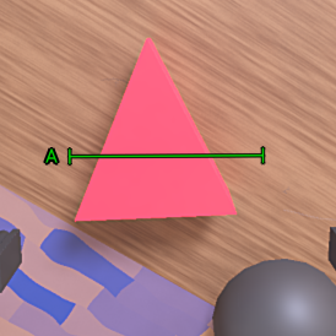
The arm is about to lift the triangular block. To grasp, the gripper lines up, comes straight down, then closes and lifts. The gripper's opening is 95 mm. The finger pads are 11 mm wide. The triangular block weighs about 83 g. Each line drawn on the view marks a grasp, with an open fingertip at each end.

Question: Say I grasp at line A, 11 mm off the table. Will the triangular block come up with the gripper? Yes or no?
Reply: Yes
